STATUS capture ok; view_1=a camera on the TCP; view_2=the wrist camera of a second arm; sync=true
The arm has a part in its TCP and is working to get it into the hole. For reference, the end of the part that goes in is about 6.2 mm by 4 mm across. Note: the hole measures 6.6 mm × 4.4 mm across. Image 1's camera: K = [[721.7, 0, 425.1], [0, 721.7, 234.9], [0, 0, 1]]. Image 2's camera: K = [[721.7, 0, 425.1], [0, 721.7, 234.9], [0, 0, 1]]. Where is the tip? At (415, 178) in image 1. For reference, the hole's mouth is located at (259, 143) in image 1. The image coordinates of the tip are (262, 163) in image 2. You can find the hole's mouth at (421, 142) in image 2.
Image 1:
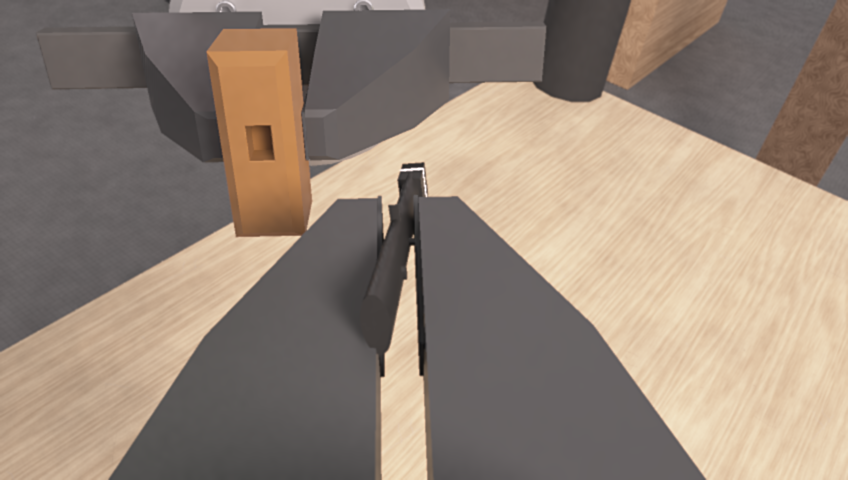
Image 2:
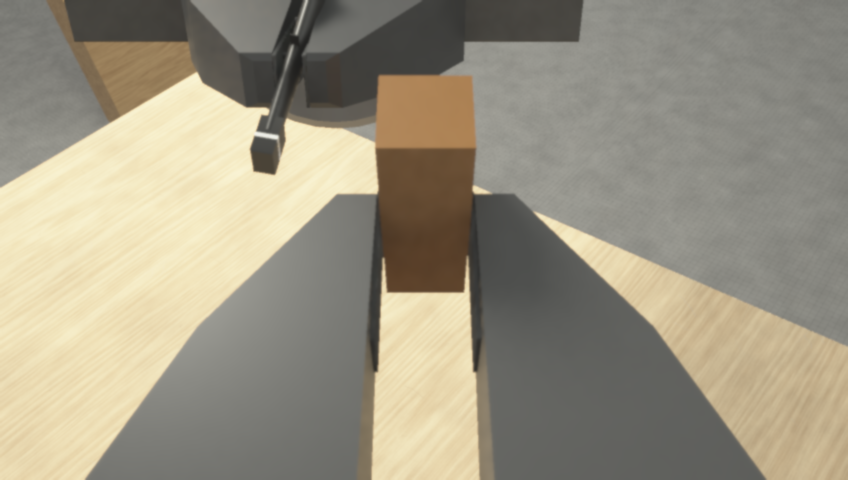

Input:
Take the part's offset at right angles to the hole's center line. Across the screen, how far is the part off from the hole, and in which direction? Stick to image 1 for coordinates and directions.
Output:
28 mm to the right

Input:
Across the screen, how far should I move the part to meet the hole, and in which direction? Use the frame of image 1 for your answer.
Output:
28 mm to the left
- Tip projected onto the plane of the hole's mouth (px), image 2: (261, 169)
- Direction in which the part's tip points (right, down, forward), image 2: [-0.13, 0.84, -0.53]
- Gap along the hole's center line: 1 mm
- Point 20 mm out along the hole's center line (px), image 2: (422, 60)

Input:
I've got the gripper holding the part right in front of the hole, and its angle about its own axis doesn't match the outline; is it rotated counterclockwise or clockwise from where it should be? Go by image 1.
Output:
It's rotated 6° counterclockwise from where it should be.

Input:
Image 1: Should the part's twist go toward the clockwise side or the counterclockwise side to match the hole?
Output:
clockwise

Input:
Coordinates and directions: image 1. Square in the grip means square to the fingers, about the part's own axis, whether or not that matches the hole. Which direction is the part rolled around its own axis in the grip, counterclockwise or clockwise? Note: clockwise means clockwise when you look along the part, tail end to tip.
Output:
Counterclockwise

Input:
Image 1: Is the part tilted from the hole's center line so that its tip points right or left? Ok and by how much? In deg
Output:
Right, 8 deg

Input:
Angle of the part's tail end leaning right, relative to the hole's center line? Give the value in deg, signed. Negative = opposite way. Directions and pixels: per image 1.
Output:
-8
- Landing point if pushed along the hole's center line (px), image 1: (415, 174)

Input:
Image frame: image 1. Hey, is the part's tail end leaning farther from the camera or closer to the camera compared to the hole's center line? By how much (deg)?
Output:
Closer, 3 deg

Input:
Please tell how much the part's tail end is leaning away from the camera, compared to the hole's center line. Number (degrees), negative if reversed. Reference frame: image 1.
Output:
-3
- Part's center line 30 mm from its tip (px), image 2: (301, 40)
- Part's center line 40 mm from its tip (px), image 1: (384, 294)
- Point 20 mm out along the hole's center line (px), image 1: (239, 197)
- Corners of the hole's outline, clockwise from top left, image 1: (244, 126), (270, 125), (274, 160), (249, 161)

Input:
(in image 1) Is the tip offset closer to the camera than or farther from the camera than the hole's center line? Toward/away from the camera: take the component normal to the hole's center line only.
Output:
Farther

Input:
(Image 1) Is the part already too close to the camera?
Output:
No

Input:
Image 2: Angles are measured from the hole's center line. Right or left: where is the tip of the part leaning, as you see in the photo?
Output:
left

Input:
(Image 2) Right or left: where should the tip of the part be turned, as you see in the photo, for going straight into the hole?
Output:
right
